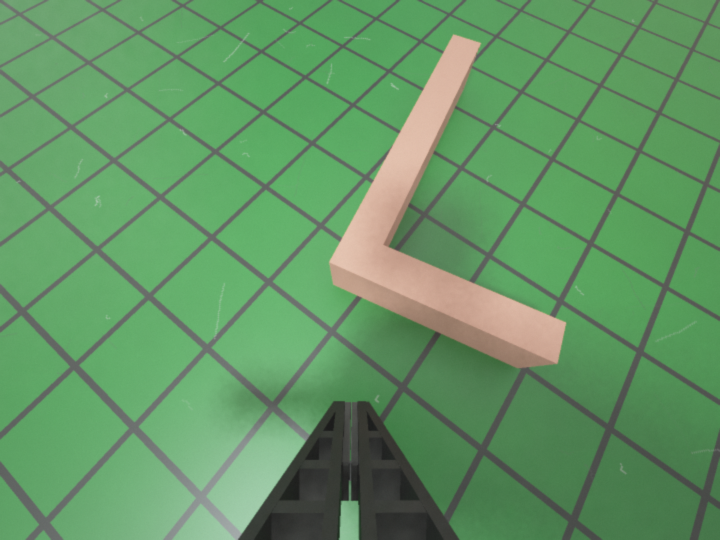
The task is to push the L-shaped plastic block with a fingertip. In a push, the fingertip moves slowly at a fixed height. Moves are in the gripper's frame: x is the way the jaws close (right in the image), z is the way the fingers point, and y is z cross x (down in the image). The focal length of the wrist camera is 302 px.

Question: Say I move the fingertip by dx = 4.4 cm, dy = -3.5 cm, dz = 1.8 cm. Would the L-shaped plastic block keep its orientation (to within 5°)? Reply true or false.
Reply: false

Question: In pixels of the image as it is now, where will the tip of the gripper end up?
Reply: (470, 300)
